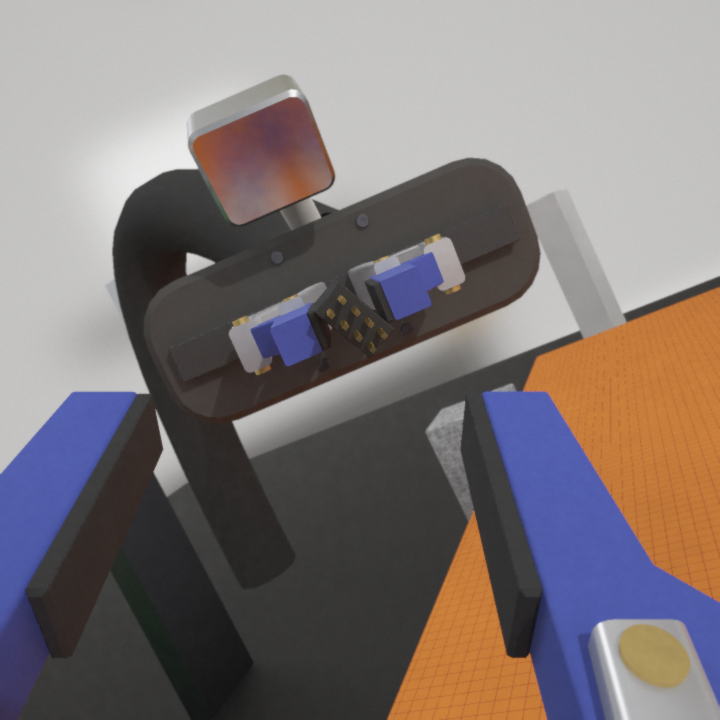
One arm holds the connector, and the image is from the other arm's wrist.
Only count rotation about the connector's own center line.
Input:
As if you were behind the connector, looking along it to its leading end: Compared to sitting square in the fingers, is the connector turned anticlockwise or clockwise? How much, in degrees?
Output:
clockwise, 27 deg
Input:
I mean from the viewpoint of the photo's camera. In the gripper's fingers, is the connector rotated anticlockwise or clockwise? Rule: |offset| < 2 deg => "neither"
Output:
anticlockwise
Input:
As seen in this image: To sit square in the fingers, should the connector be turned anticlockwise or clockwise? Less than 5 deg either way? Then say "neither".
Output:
clockwise
